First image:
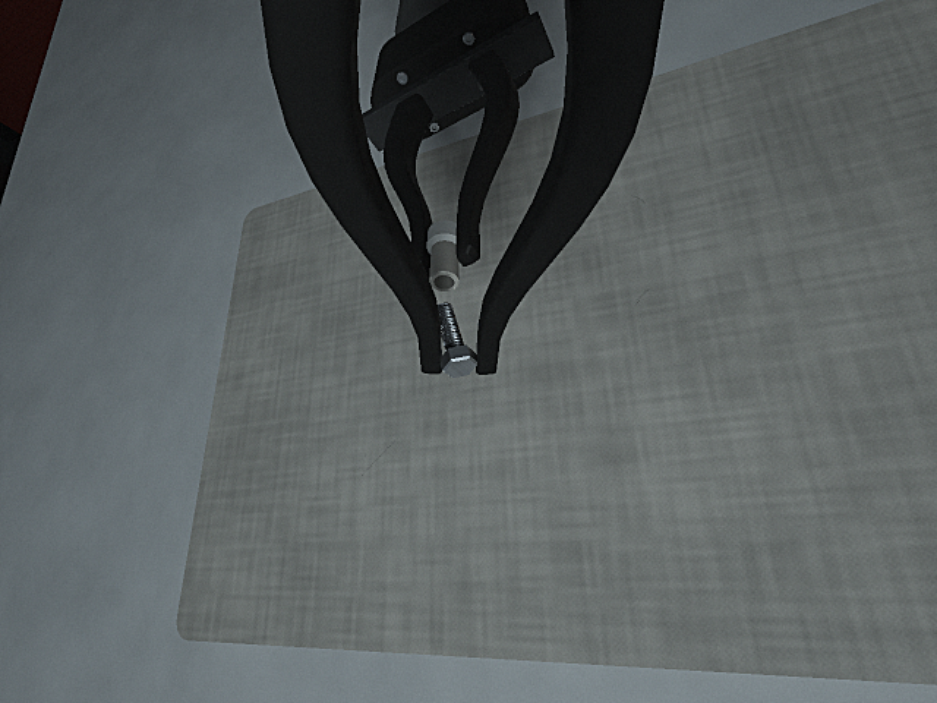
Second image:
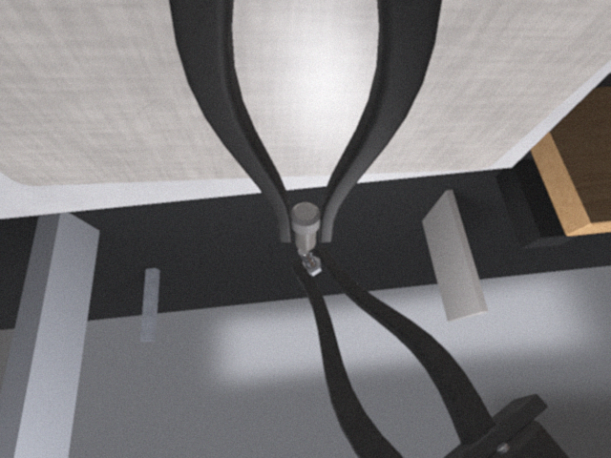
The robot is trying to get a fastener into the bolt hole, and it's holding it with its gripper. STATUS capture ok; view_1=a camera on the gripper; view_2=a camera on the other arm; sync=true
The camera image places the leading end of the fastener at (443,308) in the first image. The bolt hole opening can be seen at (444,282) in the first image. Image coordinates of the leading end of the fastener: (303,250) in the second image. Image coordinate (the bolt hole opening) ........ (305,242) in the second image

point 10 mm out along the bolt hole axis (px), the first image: (443,306)
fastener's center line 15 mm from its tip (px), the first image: (454,346)
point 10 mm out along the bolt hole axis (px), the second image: (305,253)
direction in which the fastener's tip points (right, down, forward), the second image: [-0.22, -0.47, -0.86]
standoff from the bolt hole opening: 9.3 mm
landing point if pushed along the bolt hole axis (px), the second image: (303,240)
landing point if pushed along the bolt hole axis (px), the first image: (444,286)

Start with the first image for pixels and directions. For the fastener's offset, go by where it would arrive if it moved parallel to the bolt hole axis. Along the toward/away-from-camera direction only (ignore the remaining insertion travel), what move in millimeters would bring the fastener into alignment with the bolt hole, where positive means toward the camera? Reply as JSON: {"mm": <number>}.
{"mm": 1.7}

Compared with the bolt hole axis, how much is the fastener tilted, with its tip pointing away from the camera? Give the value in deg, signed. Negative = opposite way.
+2

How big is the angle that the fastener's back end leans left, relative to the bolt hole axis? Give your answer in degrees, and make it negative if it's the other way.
-14

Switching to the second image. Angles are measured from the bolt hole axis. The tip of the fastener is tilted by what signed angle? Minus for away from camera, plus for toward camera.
+6°
